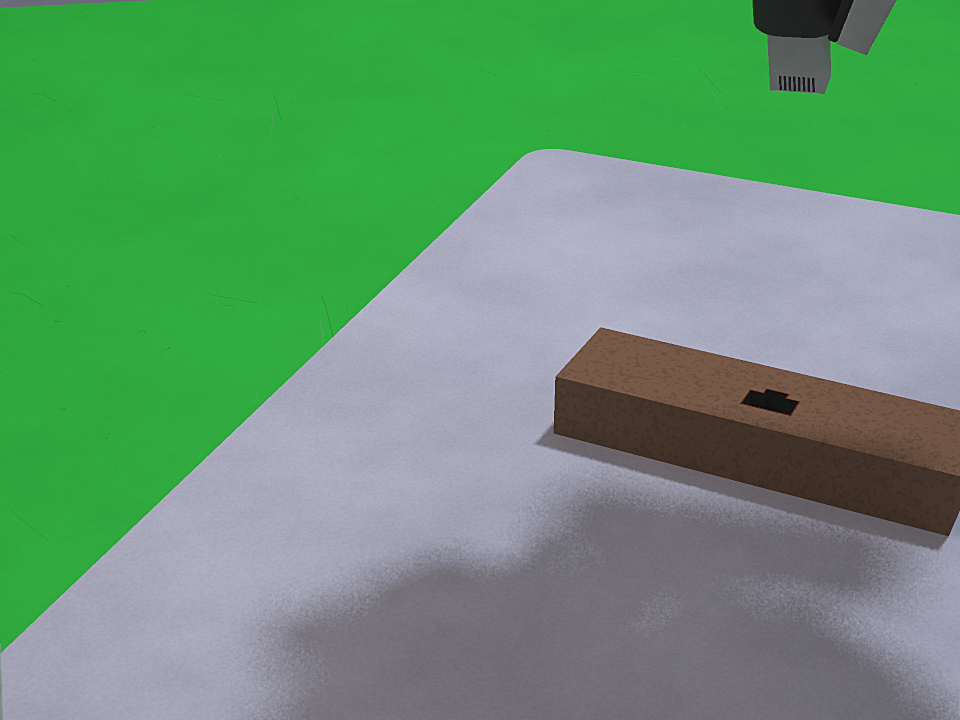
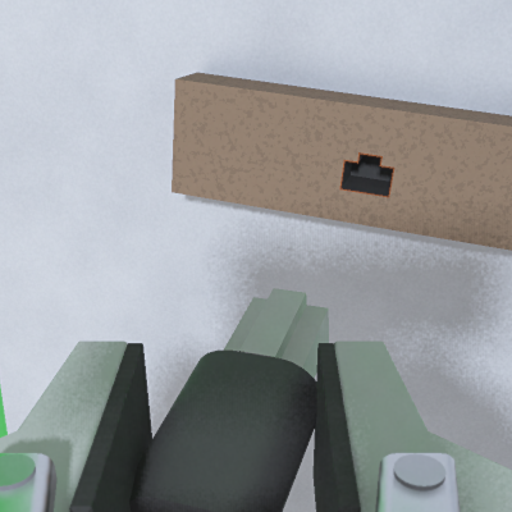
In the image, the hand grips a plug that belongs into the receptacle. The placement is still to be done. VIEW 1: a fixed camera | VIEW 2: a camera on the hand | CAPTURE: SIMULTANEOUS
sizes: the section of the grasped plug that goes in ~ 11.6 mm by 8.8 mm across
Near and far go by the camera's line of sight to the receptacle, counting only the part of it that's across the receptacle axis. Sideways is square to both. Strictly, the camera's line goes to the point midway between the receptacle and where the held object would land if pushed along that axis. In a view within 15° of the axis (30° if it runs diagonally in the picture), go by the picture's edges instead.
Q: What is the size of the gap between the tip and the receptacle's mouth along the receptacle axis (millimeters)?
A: 80.0 mm
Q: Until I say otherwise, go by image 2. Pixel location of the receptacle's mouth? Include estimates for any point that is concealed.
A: x=366, y=178
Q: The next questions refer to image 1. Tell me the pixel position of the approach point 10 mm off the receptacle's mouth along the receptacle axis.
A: x=774, y=365
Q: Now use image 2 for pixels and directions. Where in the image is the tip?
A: x=291, y=319
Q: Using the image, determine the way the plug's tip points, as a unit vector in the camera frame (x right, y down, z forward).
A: [0.32, -0.64, 0.70]
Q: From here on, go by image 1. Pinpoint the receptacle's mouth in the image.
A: x=770, y=402
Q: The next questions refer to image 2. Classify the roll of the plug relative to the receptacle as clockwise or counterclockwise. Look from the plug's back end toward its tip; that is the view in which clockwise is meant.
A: counterclockwise
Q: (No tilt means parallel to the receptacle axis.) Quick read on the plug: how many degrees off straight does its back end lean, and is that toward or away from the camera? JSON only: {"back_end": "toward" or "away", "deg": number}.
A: {"back_end": "away", "deg": 15}
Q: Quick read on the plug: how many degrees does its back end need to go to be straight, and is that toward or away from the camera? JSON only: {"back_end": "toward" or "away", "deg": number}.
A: {"back_end": "toward", "deg": 15}
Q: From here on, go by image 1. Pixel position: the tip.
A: x=800, y=84
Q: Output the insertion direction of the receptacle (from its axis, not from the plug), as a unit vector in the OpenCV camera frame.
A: [-0.01, 0.87, 0.49]
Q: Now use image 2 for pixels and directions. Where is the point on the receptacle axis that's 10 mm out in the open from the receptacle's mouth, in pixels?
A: x=360, y=188
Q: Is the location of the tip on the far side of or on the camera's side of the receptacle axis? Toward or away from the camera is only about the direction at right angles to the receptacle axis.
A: far side
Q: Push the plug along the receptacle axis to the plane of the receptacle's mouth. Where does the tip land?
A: x=365, y=190
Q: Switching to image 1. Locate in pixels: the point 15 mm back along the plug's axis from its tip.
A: x=798, y=22
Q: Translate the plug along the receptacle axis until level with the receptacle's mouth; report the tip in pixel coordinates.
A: x=766, y=408
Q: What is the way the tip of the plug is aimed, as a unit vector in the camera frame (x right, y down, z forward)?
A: [0.15, 0.74, 0.66]
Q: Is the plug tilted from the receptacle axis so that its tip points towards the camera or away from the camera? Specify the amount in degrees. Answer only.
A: away, 14 degrees
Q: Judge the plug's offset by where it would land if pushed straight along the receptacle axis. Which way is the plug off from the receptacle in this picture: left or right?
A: left
